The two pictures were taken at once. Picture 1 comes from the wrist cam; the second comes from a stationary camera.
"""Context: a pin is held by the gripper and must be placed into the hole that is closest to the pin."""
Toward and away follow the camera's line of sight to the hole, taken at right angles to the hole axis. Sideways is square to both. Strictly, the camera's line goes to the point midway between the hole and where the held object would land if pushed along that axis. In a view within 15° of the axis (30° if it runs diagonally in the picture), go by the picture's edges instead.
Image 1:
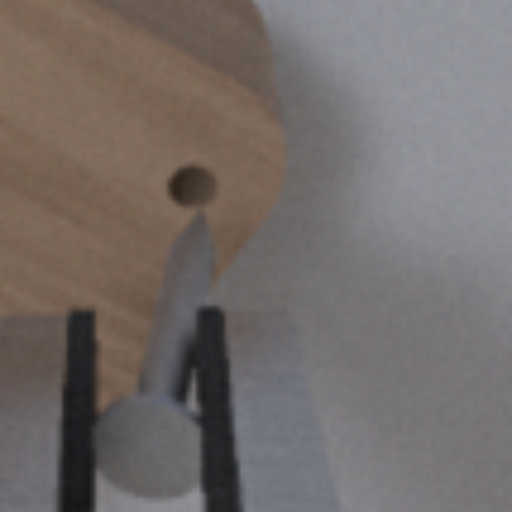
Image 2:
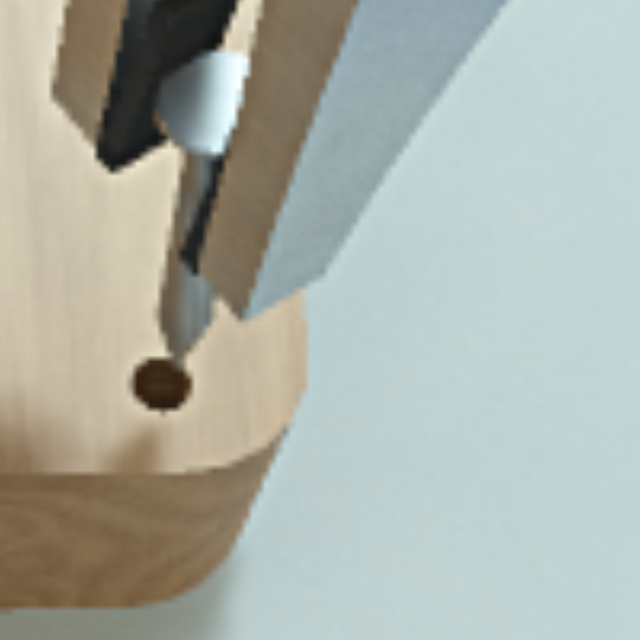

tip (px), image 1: x=201, y=213
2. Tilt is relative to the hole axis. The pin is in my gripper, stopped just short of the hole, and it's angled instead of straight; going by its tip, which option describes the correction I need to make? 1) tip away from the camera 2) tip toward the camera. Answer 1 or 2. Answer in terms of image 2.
1
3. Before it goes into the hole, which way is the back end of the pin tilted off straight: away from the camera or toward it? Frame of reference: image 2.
The back end is tilted 5° away from the camera.
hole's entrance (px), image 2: x=161, y=384
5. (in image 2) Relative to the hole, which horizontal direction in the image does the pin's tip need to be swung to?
Left
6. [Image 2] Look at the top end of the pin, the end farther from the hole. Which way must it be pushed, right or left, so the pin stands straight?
Right
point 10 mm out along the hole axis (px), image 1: x=196, y=246
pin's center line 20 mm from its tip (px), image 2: x=202, y=209
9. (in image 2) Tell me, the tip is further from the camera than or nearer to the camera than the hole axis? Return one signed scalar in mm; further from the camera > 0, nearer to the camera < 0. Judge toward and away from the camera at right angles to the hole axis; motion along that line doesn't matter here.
-0.5
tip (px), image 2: x=176, y=364
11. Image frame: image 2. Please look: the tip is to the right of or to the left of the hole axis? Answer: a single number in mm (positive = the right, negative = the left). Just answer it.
+0.5
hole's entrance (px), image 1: x=192, y=187
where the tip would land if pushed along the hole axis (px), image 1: x=199, y=188
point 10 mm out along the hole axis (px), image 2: x=186, y=322
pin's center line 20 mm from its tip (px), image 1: x=172, y=345
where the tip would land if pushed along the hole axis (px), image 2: x=165, y=391
